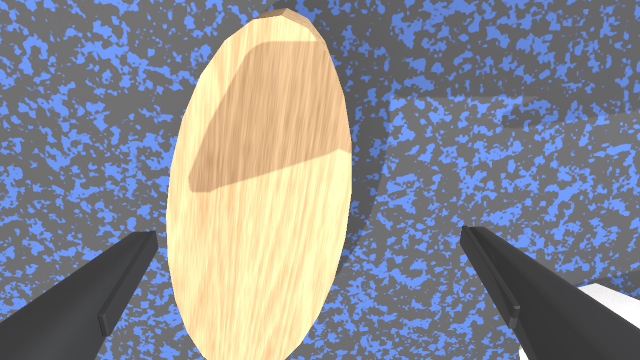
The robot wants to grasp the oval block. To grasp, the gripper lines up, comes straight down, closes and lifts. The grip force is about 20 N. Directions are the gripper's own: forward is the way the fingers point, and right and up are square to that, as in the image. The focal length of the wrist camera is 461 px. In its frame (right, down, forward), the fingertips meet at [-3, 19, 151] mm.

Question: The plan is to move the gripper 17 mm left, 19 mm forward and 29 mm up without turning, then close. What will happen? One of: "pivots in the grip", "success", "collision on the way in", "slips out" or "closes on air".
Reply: closes on air

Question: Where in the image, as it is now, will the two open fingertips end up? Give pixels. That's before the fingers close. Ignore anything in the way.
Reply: [112, 137] and [405, 134]

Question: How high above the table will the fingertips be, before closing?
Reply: 55 mm

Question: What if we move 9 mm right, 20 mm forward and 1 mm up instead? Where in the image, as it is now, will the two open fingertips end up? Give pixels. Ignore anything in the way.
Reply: [197, 208] and [467, 204]

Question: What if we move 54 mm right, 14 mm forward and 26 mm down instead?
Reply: [322, 276] and [580, 271]

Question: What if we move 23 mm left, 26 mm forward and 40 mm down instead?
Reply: [132, 292] and [373, 288]
